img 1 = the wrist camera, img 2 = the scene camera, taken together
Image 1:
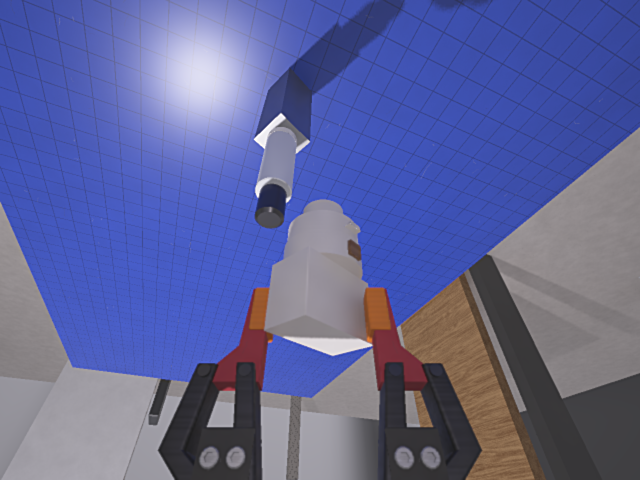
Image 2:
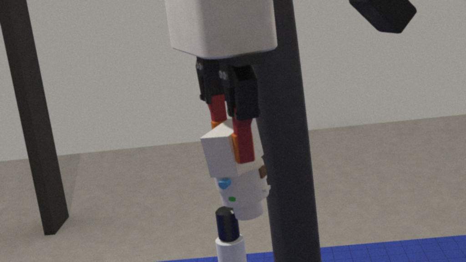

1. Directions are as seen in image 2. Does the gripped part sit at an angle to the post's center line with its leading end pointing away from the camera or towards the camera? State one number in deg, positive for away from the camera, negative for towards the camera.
1
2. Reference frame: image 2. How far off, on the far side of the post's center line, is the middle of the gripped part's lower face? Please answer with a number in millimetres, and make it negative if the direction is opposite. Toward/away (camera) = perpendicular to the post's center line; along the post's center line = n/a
-28.1
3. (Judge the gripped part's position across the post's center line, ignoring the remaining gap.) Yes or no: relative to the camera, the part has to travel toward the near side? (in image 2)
No
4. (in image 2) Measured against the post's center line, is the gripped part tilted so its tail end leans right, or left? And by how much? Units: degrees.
Left, 7°
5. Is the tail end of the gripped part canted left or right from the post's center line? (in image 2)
Left
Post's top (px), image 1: (269, 220)
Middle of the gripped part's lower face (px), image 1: (323, 213)
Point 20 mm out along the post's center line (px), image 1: (264, 245)
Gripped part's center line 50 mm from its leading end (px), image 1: (321, 292)
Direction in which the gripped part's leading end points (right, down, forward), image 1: [0.02, -0.80, 0.60]
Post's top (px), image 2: (225, 208)
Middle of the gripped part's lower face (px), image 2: (249, 214)
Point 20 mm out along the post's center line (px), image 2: (222, 185)
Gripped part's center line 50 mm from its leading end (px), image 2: (234, 153)
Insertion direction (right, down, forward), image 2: [0.12, 0.96, 0.25]
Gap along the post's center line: 4.2 mm
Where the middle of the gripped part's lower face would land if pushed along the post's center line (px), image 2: (250, 219)
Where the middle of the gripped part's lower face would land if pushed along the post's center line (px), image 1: (323, 208)
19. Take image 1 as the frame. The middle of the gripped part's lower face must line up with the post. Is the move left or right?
Left
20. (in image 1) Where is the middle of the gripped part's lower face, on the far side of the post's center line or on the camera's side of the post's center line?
Camera's side
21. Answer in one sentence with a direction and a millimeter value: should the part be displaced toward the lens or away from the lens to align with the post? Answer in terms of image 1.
It should be displaced 13.2 mm away from the lens.
